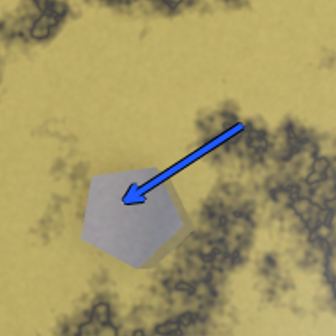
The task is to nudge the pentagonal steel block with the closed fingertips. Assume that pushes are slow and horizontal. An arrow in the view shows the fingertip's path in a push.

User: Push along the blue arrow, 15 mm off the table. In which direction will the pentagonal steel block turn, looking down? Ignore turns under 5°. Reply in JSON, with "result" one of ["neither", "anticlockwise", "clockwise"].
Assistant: {"result": "anticlockwise"}

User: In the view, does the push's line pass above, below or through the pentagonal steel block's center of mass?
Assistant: Above it

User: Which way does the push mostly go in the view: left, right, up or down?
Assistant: left

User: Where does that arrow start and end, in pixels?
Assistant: From [240, 126] to [126, 200]
